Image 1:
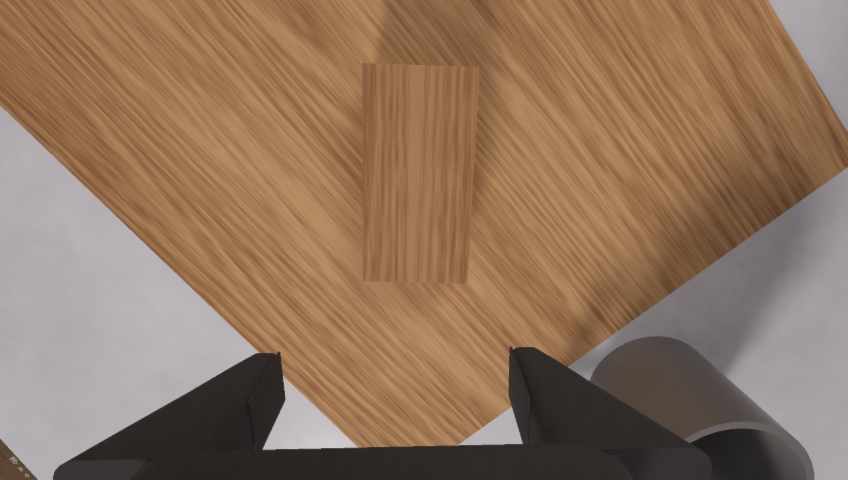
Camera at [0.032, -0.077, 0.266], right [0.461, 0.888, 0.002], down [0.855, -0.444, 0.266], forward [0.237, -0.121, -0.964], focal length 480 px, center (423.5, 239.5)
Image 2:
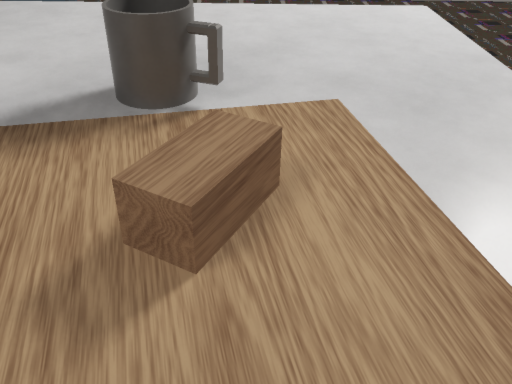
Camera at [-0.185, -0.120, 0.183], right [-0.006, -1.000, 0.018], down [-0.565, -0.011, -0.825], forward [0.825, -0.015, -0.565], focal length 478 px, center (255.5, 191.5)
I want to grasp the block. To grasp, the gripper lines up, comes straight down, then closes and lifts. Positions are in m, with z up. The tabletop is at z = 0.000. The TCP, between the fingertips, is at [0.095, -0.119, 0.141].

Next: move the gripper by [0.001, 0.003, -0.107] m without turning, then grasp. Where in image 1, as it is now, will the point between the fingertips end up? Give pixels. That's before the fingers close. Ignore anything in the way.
[413, 258]

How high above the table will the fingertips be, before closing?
0.034 m

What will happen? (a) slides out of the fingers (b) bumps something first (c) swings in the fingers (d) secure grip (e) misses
d

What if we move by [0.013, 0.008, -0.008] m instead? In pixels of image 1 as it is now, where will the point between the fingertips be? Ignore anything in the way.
[440, 383]

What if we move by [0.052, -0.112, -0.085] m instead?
[260, 453]

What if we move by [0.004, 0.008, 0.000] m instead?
[427, 371]
